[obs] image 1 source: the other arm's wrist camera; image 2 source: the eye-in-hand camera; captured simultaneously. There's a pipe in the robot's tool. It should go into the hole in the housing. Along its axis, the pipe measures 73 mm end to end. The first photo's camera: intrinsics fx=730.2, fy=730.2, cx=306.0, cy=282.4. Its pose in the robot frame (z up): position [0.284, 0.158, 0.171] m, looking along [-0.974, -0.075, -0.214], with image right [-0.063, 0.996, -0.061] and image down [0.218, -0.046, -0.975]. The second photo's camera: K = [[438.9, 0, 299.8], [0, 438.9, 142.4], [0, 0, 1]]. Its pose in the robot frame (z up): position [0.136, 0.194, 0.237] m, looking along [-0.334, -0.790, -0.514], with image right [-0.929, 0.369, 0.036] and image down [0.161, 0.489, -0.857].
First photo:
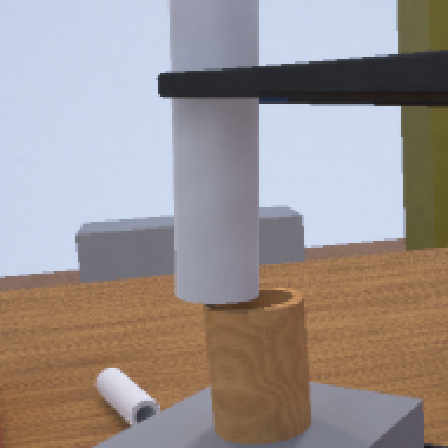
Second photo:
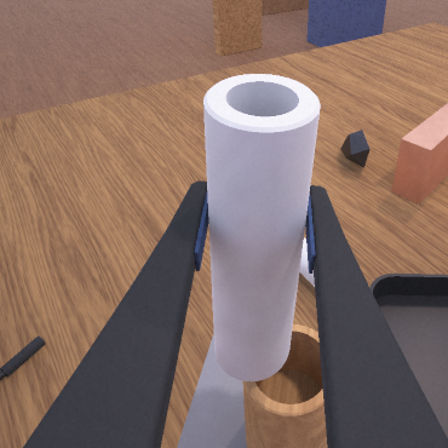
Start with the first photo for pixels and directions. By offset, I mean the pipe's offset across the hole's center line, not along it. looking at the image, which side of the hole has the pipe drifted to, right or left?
left

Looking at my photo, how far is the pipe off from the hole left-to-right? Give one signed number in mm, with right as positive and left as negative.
-8 mm

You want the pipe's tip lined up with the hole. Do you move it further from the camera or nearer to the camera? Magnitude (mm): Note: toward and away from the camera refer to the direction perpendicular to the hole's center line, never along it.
further, 7 mm

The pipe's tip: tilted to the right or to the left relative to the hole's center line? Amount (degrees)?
left, 4°

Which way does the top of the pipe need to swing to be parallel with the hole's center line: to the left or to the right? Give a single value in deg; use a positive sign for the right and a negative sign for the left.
-4

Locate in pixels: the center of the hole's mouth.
(253, 298)

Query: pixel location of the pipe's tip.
(218, 294)

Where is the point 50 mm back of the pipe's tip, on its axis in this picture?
(215, 75)

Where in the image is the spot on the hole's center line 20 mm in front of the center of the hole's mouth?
(247, 218)

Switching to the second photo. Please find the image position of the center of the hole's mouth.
(290, 364)

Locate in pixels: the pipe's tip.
(252, 343)

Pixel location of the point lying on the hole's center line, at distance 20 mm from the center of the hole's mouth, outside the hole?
(292, 314)

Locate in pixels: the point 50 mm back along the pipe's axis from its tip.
(258, 200)

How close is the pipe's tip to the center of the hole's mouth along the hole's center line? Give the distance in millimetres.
3 mm

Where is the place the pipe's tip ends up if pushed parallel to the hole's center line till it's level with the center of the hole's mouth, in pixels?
(252, 351)

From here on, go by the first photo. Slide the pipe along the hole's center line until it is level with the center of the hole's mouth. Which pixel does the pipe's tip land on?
(219, 307)

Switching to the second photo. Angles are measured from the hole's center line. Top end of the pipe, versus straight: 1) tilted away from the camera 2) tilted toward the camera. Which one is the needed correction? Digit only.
1

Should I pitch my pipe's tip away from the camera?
No.

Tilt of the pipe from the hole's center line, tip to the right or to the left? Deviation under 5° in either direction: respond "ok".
ok

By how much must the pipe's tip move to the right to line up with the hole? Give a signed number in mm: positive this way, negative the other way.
10

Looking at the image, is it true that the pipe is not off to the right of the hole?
Yes
